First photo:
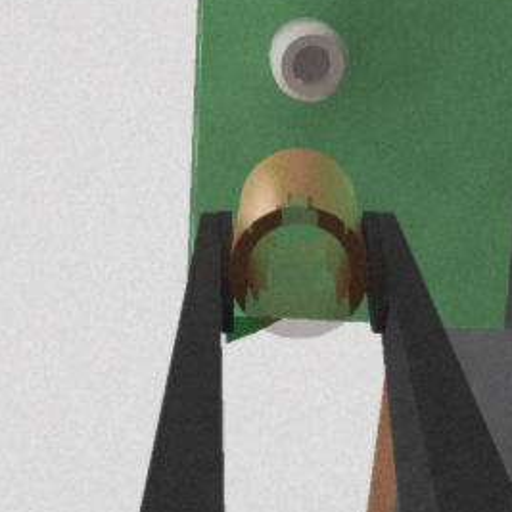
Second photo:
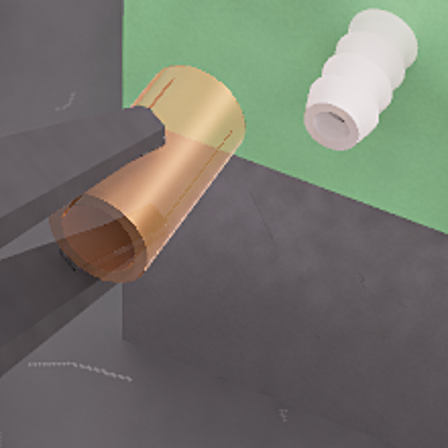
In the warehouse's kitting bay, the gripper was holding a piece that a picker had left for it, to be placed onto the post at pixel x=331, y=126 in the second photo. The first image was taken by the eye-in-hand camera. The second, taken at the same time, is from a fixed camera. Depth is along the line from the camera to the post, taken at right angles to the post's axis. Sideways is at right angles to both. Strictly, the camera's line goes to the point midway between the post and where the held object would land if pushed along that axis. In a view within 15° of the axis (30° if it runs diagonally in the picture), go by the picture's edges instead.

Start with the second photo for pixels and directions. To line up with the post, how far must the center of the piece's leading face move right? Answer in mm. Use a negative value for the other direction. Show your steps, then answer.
Leading end at (198, 109), post at (331, 126)
Gap along the axis ≈ 8.0 mm
Pushed straight on, it lands at (218, 79)
Its miss has a component of 121.0 px left
Scale that way ≈ 6.12 px/mm
Offset = 121.0 / 6.12 = 19.8 mm
Answer: 19.8
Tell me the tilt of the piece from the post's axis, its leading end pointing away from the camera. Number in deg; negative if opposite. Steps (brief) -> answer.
Leading end at (198, 109)
30 mm back along its center line: (109, 224)
If it were straight, that would be at (118, 232)
The difference has a component of 1.8 px towards the camera
At about 3.93 px/mm, that's 1.8 / 3.93 = 0.5 mm
Its back end leans asin(0.5 / 30) = 1° that way, so its leading end points away from the camera
Answer: 1
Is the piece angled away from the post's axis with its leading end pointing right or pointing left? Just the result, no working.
right
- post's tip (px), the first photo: (312, 65)
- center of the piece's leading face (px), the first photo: (297, 203)
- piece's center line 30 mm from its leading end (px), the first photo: (298, 264)
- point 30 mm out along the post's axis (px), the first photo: (324, 86)
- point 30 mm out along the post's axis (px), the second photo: (257, 249)
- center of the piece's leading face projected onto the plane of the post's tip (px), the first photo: (295, 193)
